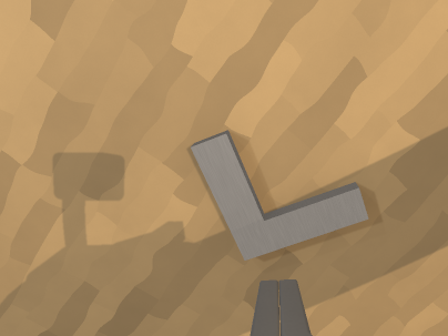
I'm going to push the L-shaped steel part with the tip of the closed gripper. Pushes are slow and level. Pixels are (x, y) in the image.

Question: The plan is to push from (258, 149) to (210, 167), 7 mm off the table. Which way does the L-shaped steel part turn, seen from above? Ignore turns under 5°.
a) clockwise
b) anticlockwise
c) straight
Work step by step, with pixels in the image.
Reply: In the image, it goes mostly left.
The center of mass is at (271, 206).
The push's line passes above the center of mass.
Pushing left, above the center of mass, turns it counterclockwise.
Answer: b
